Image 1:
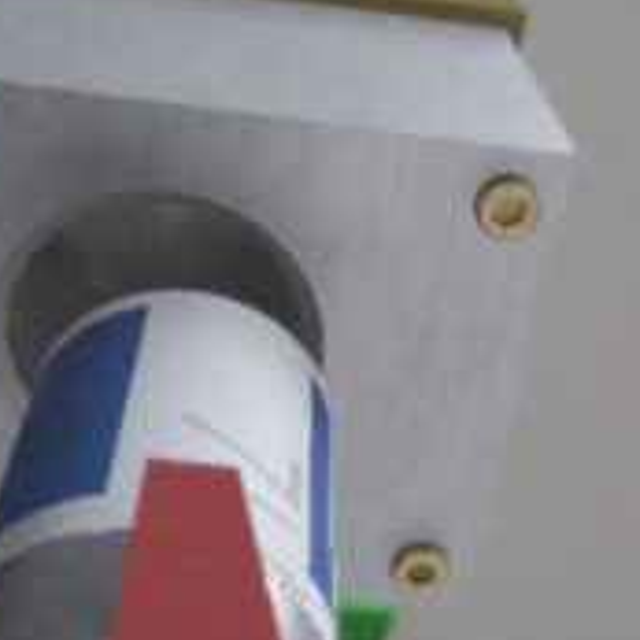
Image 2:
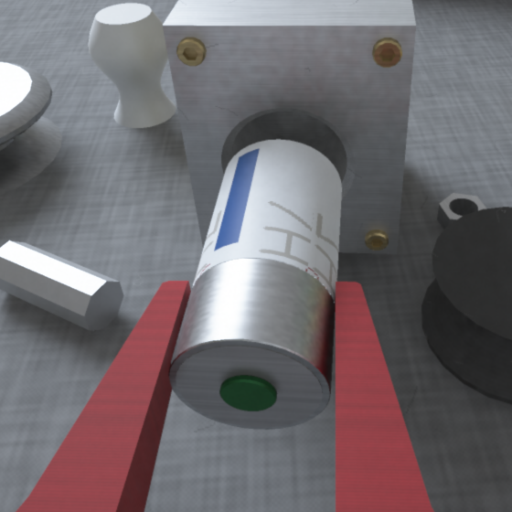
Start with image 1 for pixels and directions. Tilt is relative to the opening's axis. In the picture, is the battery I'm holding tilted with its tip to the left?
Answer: No

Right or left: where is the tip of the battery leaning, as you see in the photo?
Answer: right

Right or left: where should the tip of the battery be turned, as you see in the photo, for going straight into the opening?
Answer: left

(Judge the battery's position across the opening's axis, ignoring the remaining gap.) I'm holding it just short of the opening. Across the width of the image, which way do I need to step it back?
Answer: To the left.

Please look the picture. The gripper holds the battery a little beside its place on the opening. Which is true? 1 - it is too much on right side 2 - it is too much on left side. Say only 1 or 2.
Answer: 1

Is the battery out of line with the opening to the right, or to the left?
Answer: right
